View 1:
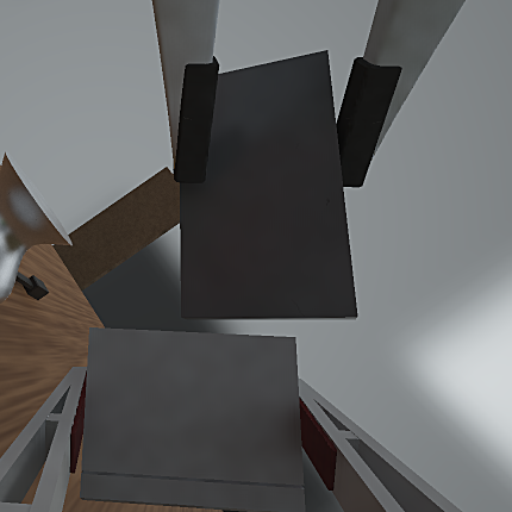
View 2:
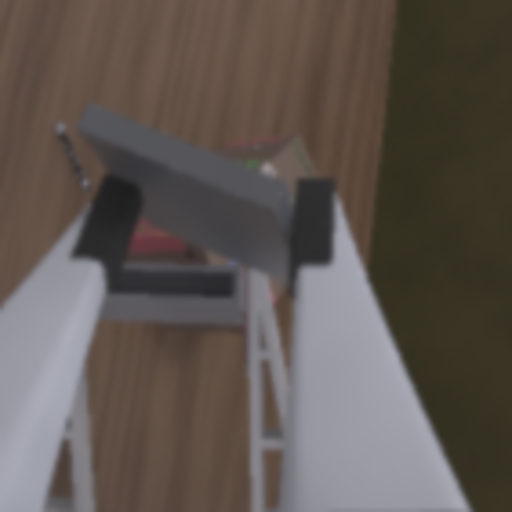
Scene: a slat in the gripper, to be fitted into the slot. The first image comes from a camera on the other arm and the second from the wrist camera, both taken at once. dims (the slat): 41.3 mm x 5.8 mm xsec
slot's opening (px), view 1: [188, 332]
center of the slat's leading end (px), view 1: [264, 318]
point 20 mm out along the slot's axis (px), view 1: [188, 249]
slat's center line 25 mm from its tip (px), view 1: [258, 223]
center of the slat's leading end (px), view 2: [228, 247]
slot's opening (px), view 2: [151, 282]
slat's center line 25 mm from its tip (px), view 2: [213, 220]
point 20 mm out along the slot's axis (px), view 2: [135, 265]
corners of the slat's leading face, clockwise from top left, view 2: [160, 206], [308, 267], [299, 288], [150, 226]
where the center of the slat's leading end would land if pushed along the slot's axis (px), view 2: [230, 251]
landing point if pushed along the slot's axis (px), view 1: [265, 338]
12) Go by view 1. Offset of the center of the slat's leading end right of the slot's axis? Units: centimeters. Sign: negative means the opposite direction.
1.78
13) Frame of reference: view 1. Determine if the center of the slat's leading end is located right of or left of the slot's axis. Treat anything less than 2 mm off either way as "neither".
right
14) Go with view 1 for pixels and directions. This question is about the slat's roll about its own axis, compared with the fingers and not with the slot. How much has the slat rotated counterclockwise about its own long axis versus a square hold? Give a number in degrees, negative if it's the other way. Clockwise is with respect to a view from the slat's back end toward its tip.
-22
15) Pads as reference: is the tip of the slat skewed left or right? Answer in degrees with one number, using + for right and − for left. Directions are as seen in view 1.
1
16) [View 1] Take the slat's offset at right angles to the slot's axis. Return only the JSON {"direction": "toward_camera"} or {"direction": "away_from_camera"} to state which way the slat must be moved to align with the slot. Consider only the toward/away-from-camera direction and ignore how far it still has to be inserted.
{"direction": "toward_camera"}
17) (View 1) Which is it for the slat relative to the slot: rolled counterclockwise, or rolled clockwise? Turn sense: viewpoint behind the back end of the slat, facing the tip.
clockwise
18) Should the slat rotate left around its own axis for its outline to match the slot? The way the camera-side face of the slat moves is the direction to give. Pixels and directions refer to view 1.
no
